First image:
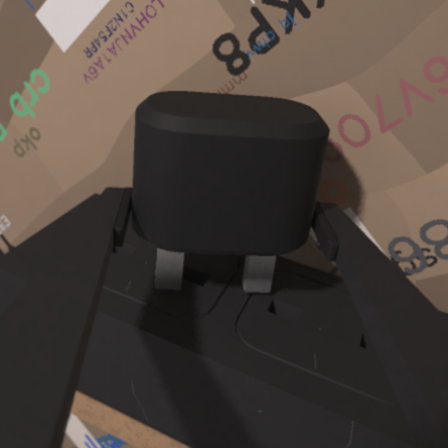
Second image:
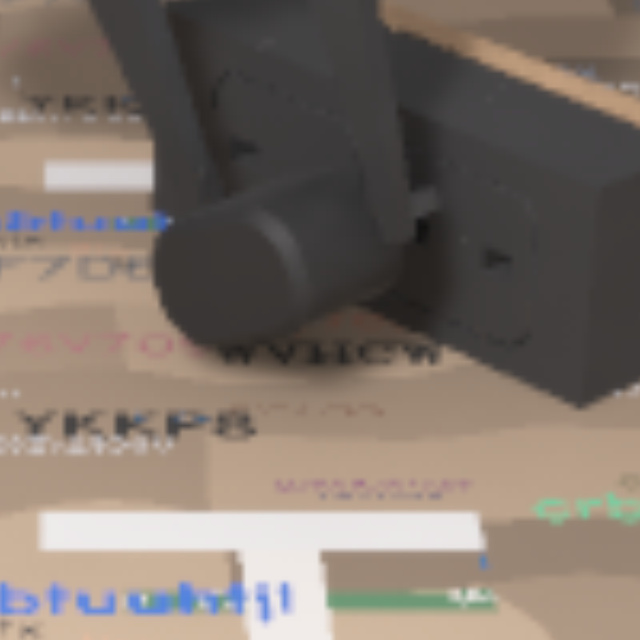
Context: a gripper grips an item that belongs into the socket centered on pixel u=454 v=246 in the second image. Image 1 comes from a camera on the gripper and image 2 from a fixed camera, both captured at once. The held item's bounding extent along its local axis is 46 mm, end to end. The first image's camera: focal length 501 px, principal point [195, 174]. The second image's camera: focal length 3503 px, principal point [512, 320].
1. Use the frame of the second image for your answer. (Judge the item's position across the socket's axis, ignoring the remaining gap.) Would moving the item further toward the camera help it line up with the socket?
Yes
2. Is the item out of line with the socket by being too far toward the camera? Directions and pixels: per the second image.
No
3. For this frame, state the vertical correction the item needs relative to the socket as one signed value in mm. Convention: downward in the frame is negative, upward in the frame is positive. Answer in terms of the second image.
-12 mm
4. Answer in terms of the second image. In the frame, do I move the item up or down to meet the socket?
down
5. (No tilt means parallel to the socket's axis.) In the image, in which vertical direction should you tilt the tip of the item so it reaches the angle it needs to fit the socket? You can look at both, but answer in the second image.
Down
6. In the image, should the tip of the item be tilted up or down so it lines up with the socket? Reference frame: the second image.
down
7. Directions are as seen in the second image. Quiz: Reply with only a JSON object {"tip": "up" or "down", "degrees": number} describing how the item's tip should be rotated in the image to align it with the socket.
{"tip": "down", "degrees": 3}
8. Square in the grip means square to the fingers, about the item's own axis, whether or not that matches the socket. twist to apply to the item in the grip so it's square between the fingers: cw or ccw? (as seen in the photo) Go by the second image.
cw
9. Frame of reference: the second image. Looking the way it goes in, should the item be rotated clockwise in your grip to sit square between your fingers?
Yes
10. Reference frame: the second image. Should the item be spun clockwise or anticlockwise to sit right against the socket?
clockwise
